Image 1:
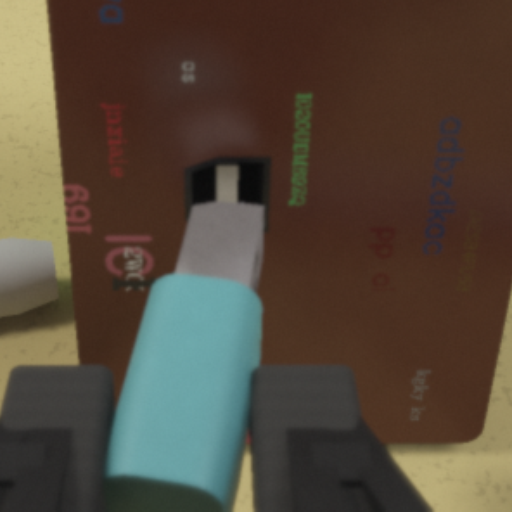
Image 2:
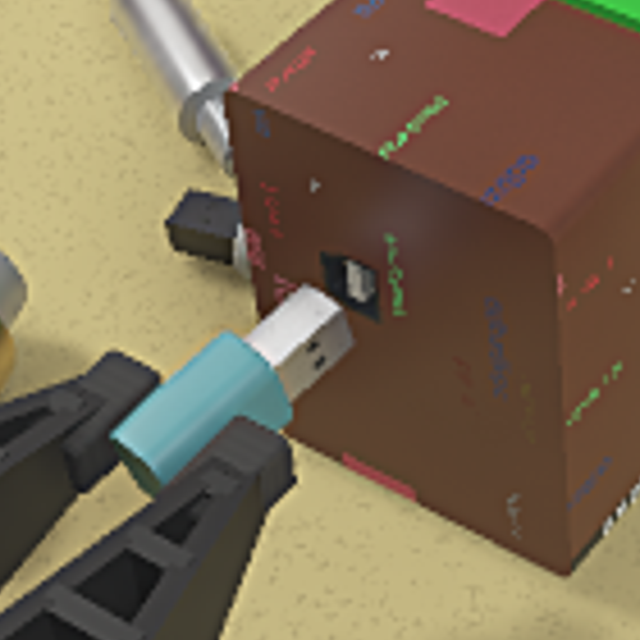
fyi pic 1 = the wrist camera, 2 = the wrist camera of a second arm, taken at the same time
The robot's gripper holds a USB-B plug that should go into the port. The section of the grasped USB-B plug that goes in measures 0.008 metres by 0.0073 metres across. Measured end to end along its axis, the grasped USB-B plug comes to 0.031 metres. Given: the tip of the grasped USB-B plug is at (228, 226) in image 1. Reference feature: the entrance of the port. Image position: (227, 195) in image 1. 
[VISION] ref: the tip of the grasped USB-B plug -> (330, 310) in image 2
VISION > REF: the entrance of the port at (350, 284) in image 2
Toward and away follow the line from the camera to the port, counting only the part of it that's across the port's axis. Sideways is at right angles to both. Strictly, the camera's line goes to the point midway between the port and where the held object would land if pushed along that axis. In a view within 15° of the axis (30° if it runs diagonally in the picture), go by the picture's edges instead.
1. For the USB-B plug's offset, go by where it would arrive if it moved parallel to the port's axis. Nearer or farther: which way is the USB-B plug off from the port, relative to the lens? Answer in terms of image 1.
Farther

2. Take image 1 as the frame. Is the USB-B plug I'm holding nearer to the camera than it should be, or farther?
It's farther than it should be.

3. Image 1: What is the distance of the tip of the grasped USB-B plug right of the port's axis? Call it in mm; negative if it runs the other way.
0.0

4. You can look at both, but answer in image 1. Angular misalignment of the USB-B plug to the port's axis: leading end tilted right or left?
Right

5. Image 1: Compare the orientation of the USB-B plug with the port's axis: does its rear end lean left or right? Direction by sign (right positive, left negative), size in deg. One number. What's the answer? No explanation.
-11

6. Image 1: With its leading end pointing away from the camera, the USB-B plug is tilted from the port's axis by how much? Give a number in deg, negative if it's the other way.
-11

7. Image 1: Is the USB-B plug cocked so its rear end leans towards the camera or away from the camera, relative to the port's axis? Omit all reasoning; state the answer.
Away
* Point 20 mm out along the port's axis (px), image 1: (231, 324)
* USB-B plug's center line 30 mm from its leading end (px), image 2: (152, 469)
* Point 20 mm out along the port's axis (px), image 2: (250, 381)
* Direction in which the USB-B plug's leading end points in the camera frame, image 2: [0.68, -0.62, 0.39]
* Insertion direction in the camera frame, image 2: [0.55, -0.57, 0.61]
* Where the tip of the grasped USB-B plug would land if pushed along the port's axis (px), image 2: (351, 289)
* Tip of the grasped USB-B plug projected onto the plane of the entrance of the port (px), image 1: (227, 201)
